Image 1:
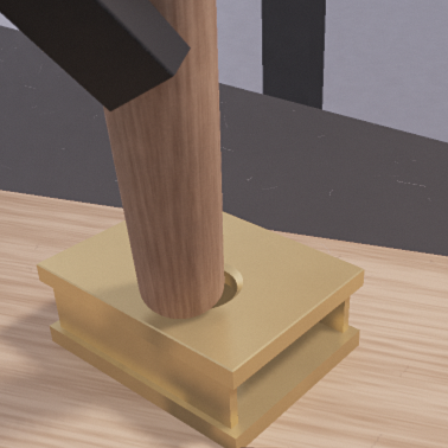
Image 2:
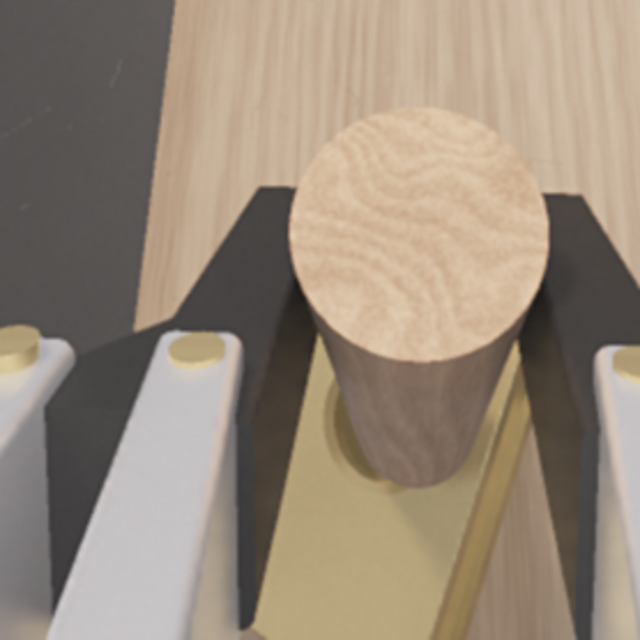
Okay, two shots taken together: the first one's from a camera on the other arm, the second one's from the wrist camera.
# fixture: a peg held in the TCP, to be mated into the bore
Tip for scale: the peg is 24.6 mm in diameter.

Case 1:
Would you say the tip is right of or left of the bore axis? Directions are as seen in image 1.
left
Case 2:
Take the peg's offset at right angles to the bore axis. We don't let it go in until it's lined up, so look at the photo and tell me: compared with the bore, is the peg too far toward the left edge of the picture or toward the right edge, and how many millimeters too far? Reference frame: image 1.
Toward the left edge, 4.2 mm
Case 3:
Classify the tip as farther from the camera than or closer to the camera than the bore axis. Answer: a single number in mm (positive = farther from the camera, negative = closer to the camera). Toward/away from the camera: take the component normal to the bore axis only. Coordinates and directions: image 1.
-8.5
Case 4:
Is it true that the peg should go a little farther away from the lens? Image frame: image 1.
Yes
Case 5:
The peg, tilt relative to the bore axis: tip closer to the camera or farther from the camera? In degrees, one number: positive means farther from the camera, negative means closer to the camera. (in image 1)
+21
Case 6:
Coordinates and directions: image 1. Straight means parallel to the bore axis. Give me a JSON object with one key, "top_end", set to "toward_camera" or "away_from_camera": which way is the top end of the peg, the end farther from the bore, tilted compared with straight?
{"top_end": "toward_camera"}
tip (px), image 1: (181, 283)
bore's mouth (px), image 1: (196, 283)
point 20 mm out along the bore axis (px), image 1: (192, 226)
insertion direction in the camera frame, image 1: [-0.02, 0.84, 0.54]
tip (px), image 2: (416, 419)
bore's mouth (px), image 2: (383, 417)
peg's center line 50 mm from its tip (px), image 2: (416, 370)
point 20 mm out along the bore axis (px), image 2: (346, 416)
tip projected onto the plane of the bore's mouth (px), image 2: (425, 419)
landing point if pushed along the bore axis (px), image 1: (183, 300)
